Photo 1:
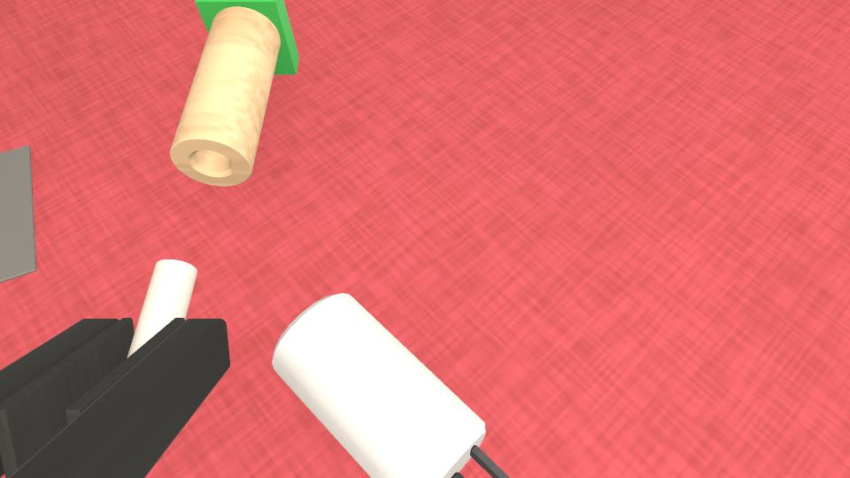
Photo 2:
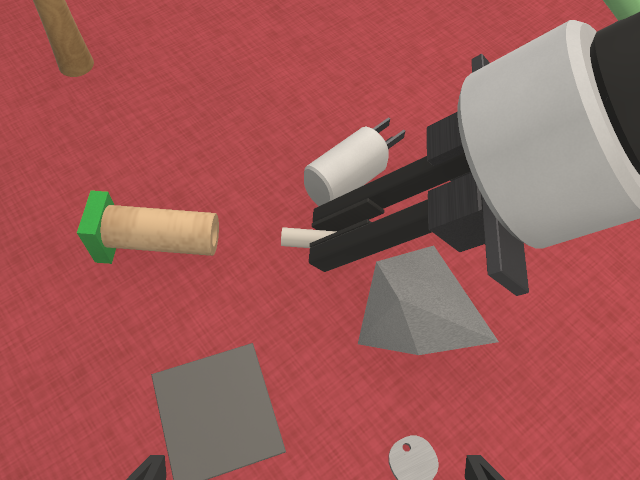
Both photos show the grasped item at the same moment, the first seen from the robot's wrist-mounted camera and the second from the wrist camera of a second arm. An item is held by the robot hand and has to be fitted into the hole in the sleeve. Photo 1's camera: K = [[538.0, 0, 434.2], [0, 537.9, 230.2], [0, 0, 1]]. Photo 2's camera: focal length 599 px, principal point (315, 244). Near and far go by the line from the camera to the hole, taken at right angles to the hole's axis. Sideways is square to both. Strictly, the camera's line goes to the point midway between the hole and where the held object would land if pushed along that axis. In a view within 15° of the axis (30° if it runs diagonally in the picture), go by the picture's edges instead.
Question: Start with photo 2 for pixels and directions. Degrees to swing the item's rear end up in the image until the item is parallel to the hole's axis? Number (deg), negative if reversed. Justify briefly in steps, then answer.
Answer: Tip at (281, 236)
10 mm back along its center line: (300, 238)
If it were straight, that would be at (300, 238)
The difference has a component of 0.0 px up in the image
At about 1.87 px/mm, that's 0.0 / 1.87 = 0.0 mm
Its rear end leans asin(0.0 / 10) = 0° that way
Answer: 0
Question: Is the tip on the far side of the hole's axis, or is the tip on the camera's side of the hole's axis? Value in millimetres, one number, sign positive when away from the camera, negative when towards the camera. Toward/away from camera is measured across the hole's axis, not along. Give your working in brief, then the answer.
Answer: Photo 2: tip at (281, 236), hole at (214, 234)
Photo 1: tip at (176, 268), hole at (211, 164)
Let g be the gap along the axis, d the offset away from photo 2's camera, and s the offset downward in photo 2
s ≈ -1.7 mm
In photo 2 it looks 35.5 mm out along the axis: 0.98 g + 0.19 d = 35.5
In photo 1 it looks -1.4 mm across the axis (right is positive): 0.85 d - 0.52 s = -1.4
Solving: g = 36.7 mm, d = -2.7 mm
Answer: -2.7
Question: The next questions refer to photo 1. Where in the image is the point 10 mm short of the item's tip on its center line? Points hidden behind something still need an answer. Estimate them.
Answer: (166, 304)
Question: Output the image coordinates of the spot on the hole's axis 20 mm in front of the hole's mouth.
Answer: (196, 220)
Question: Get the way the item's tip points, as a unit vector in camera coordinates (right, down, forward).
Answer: [0.00, -0.85, 0.52]
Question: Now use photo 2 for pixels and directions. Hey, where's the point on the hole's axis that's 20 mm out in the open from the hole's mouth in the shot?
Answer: (251, 237)
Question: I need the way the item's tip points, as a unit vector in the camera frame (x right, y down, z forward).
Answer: [-1.00, -0.08, 0.02]
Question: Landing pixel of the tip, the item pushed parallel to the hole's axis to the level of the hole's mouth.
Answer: (214, 231)
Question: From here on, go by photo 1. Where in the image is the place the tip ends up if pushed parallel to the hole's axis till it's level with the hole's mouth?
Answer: (208, 157)
